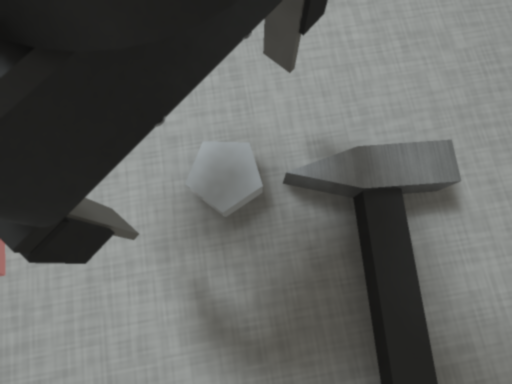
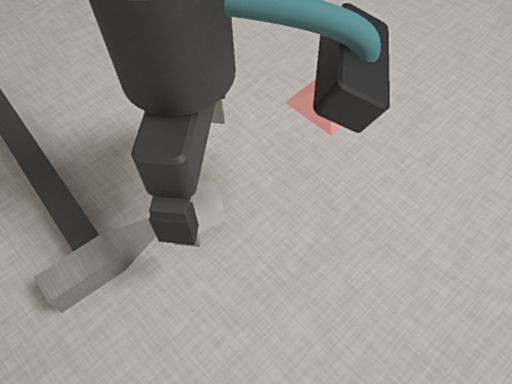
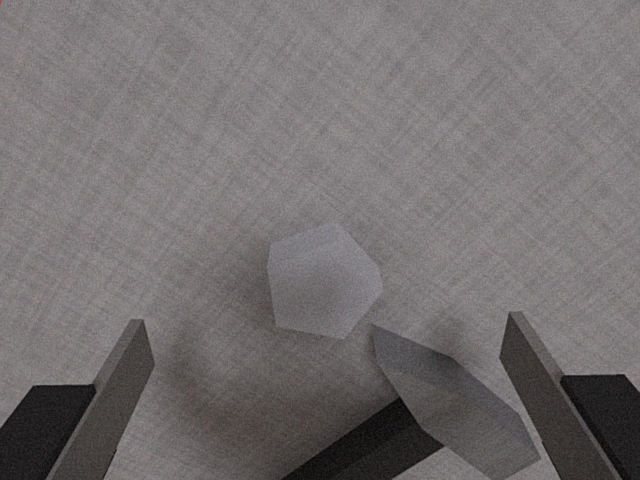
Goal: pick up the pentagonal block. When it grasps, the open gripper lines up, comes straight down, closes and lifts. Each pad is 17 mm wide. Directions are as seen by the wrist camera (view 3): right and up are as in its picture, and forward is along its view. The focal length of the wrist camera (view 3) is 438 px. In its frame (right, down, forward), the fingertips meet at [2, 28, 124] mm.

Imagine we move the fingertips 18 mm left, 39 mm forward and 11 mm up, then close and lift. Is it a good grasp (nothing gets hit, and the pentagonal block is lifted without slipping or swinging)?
Yes
